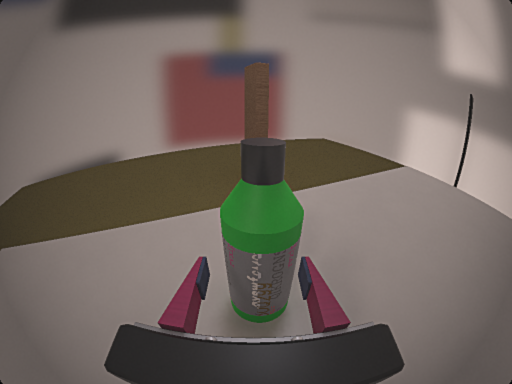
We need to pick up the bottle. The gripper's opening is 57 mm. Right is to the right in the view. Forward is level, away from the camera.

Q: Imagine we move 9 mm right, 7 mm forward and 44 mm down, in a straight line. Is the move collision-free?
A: Yes

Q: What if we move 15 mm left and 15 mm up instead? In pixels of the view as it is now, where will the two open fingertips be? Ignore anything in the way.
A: (180, 246) and (276, 249)

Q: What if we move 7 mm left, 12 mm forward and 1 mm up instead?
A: (201, 251) and (286, 252)

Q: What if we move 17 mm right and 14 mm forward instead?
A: (236, 252) and (319, 250)

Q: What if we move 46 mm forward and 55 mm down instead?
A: (225, 270) and (283, 270)

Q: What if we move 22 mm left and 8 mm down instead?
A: (179, 271) and (264, 274)

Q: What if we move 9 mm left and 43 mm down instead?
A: (205, 301) and (279, 302)

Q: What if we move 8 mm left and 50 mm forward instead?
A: (210, 221) and (279, 222)
